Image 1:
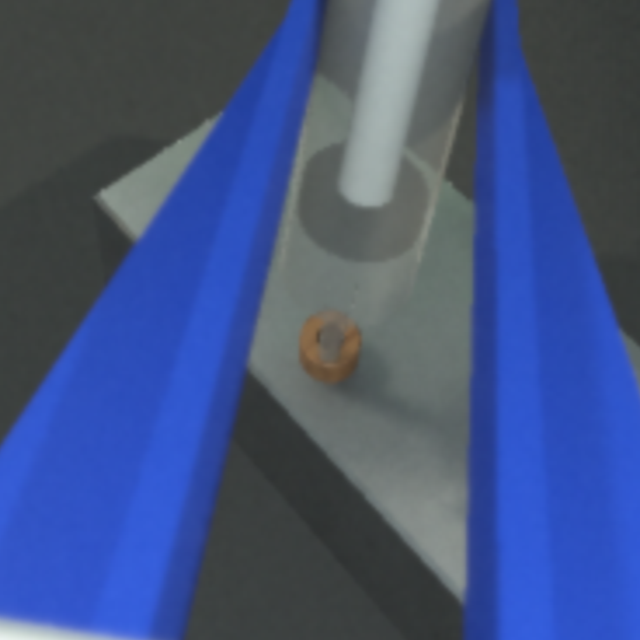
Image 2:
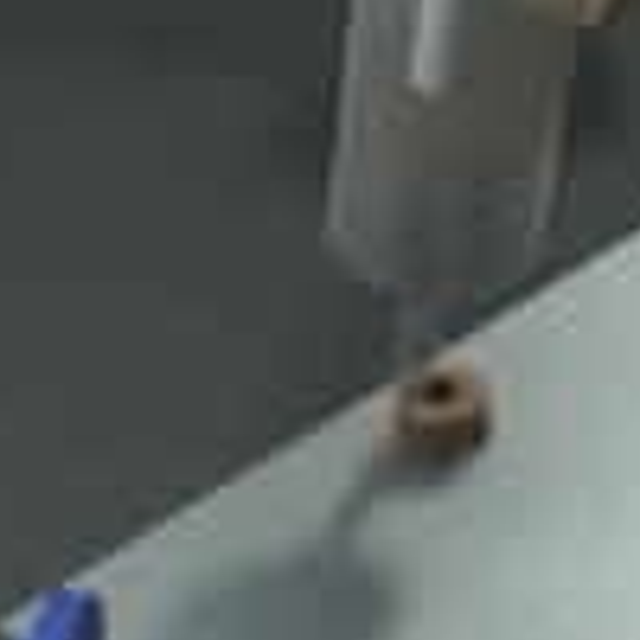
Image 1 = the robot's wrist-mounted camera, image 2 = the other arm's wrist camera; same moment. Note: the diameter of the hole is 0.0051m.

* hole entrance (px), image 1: (330, 336)
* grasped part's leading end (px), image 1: (328, 353)
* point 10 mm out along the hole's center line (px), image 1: (334, 306)
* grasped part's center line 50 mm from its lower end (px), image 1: (376, 138)
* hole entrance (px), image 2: (441, 391)
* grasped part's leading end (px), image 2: (410, 387)
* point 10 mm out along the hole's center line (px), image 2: (437, 316)
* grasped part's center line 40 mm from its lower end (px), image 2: (457, 80)
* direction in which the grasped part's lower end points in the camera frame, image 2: [-0.08, 0.67, 0.74]
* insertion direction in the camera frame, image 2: [0.08, 0.74, 0.67]
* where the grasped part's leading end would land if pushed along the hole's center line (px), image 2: (411, 390)
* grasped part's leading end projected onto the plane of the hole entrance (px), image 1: (328, 354)
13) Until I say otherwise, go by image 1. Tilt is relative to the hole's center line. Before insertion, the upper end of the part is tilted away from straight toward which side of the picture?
Right
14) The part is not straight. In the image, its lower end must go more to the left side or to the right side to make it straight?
right
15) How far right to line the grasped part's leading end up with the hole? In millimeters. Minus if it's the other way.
0
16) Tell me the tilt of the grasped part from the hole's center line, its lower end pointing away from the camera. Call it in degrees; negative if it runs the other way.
-9.8
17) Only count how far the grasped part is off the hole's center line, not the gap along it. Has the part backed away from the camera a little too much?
No
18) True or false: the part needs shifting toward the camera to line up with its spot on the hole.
False
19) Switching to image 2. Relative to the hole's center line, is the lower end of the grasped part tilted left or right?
left
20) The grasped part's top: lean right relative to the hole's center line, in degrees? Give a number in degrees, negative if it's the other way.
9.2
